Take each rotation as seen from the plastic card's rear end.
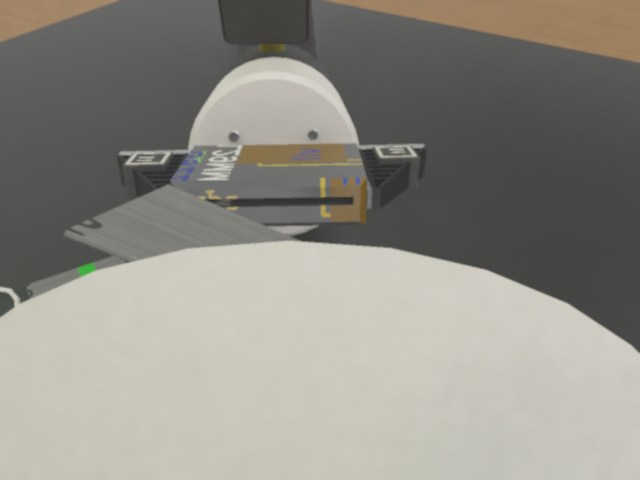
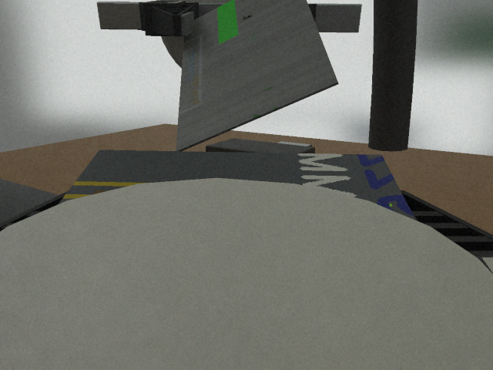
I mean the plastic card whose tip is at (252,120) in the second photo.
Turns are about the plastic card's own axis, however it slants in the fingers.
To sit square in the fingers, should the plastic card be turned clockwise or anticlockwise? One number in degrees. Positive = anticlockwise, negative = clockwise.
25
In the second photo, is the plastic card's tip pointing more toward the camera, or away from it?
Toward
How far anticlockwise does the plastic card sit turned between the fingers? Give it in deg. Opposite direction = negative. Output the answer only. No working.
-25
